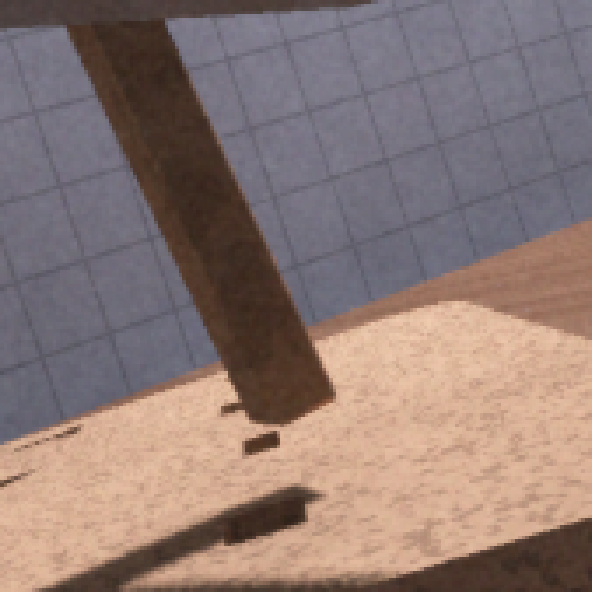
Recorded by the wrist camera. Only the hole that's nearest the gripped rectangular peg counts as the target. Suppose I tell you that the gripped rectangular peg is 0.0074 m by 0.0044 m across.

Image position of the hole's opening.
(265, 520)
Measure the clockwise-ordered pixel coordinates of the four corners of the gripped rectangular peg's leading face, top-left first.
(256, 424), (303, 401), (334, 401), (283, 426)
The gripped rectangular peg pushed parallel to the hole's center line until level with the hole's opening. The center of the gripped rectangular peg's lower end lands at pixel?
(317, 484)
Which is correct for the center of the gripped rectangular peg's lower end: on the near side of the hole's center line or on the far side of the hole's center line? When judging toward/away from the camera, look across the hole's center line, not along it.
far side
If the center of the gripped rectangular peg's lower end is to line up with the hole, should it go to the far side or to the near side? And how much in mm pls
6 mm to the near side
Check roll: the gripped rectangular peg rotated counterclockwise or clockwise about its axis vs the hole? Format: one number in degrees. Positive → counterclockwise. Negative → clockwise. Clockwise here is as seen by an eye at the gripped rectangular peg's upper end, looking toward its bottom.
16
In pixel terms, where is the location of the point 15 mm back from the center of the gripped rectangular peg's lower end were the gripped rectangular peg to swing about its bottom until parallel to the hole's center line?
(219, 190)
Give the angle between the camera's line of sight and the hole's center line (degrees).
78
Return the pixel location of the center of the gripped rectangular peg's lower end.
(294, 413)
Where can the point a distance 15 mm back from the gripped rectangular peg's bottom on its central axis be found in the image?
(194, 200)
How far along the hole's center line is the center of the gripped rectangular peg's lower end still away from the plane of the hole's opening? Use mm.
5 mm
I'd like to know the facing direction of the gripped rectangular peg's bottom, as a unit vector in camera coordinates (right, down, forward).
[0.42, 0.90, 0.04]
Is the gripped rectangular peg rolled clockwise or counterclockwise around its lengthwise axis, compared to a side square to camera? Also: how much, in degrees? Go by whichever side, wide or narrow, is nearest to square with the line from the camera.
14° counterclockwise
